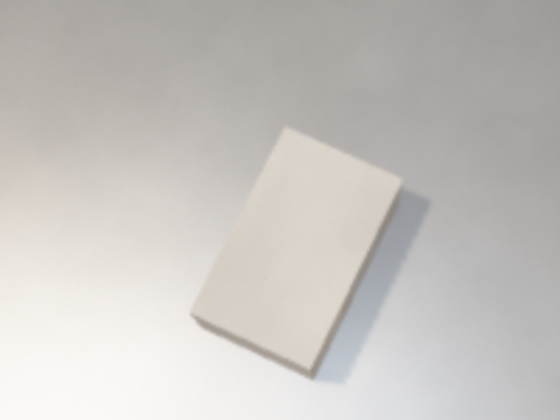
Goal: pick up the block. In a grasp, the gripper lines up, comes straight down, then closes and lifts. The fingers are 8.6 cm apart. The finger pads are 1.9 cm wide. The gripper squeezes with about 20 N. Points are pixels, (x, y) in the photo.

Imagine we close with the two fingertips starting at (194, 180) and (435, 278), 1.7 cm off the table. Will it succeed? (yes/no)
yes
